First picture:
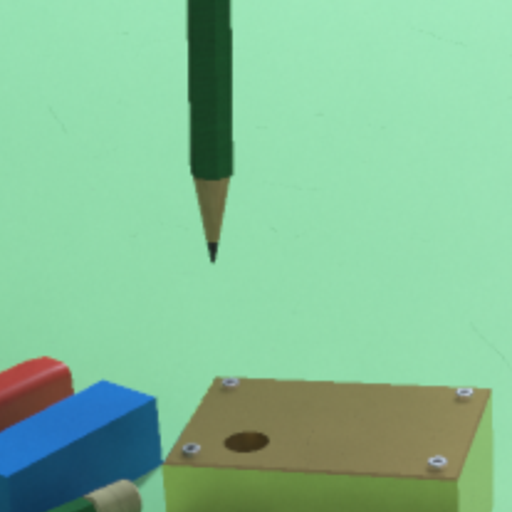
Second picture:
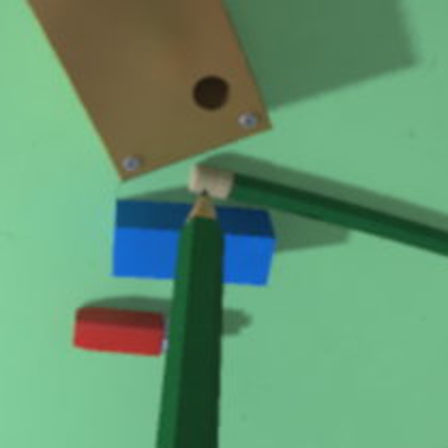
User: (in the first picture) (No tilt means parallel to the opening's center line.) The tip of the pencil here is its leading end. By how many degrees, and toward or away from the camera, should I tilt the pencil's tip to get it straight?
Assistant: 4 degrees, away from the camera.
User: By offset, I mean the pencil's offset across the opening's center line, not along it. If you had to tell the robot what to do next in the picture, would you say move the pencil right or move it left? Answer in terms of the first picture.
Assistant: I'd say move it right.
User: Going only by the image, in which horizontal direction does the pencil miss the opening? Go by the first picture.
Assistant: Leftward
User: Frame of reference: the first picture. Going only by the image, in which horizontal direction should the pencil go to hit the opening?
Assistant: Rightward
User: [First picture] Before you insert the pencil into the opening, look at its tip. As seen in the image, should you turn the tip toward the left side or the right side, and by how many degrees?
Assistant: The right side, 4 degrees
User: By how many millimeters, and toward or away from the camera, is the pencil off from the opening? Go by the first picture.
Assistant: 9 mm away from the camera.
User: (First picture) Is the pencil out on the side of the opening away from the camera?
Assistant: Yes
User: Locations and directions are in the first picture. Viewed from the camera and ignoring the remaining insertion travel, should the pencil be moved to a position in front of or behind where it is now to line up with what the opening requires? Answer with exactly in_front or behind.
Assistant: in_front
